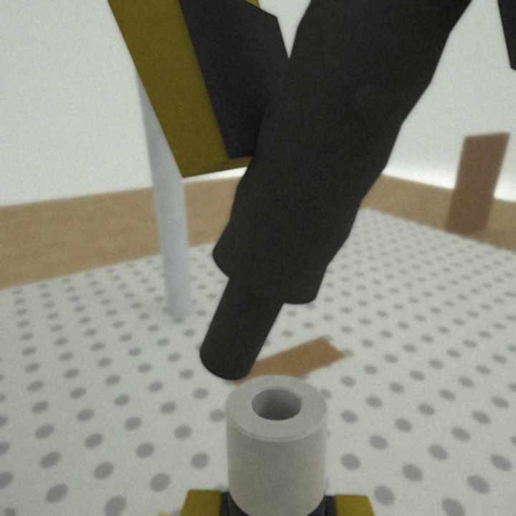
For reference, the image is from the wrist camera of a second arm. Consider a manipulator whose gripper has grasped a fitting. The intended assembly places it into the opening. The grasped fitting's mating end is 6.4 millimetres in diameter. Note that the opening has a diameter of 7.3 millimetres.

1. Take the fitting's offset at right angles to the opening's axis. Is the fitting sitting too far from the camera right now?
No
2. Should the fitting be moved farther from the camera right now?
Yes
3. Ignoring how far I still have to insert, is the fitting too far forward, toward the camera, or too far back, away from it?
It's too far forward.
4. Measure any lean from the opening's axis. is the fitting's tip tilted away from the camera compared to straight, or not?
yes
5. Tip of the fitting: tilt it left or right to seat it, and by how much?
Right by 22°
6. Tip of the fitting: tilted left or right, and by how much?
Left by 22°
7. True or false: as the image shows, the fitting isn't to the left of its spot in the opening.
False
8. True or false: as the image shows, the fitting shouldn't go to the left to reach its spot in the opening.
True
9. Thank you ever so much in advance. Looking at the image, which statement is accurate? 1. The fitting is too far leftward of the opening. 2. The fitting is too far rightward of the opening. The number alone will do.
1
